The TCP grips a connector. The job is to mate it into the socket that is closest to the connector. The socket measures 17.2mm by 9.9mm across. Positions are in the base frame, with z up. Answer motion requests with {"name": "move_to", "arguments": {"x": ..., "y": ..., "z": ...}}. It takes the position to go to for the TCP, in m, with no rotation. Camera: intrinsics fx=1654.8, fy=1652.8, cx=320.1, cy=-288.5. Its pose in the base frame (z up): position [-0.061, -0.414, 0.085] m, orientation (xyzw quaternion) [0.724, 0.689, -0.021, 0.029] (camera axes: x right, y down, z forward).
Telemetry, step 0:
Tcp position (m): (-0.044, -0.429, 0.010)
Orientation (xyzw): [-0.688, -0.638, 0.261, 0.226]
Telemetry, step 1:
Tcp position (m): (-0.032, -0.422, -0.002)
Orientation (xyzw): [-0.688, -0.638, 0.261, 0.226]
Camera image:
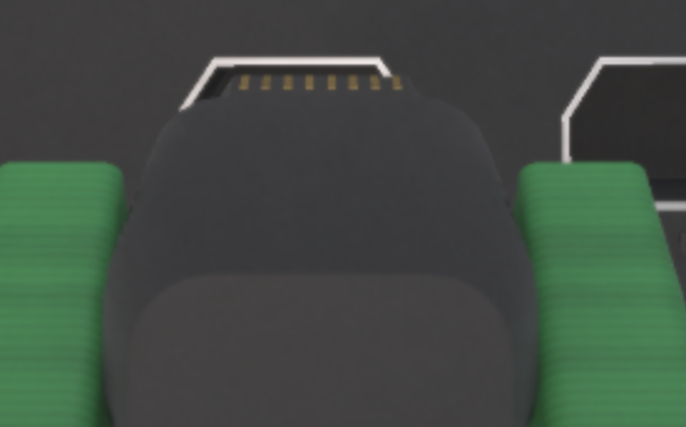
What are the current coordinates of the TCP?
(-0.032, -0.422, -0.002)
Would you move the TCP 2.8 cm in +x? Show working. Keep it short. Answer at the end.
Now at (-0.032, -0.422, -0.002)
Move by (0.028, 0.000, 0.000)
x: -0.032 + 0.028 = -0.004
y: -0.422 + 0.000 = -0.422
z: -0.002 + 0.000 = -0.002
Answer: {"name": "move_to", "arguments": {"x": -0.004, "y": -0.422, "z": -0.002}}
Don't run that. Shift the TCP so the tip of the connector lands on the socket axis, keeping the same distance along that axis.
{"name": "move_to", "arguments": {"x": -0.031, "y": -0.425, "z": -0.002}}
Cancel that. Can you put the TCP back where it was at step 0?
{"name": "move_to", "arguments": {"x": -0.044, "y": -0.429, "z": 0.010}}
